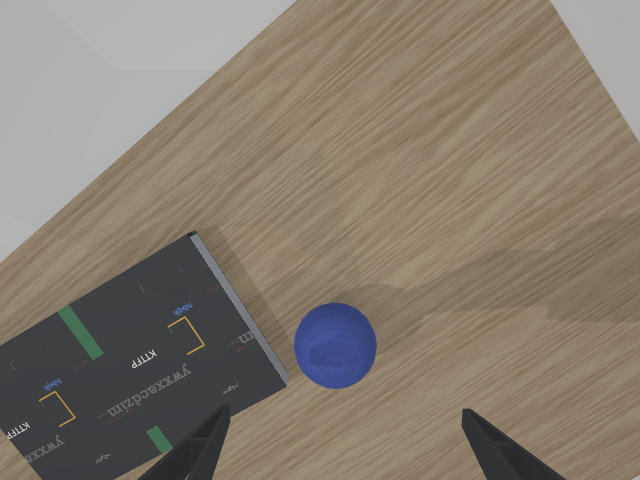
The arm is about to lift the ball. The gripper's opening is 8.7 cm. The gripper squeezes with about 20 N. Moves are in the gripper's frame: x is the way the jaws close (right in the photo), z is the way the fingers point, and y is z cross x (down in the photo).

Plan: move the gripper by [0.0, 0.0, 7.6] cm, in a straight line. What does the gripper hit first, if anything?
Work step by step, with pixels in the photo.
Path of the gripper's tip: [345, 415] to [337, 330]
Height above the table: 7.0 cm to -0.6 cm
After 5.8 cm, a finger hits the notebook at [252, 349].
Answer: The notebook
